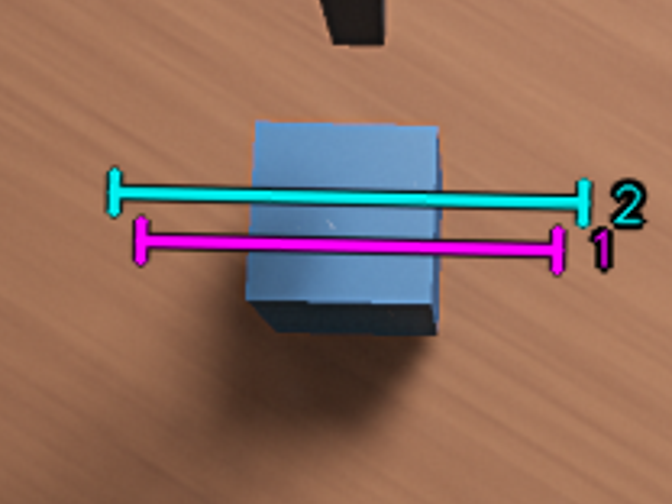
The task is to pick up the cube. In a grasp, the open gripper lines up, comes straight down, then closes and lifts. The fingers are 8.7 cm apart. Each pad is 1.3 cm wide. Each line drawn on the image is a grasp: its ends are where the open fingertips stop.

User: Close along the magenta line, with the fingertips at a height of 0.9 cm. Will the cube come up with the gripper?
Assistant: Yes
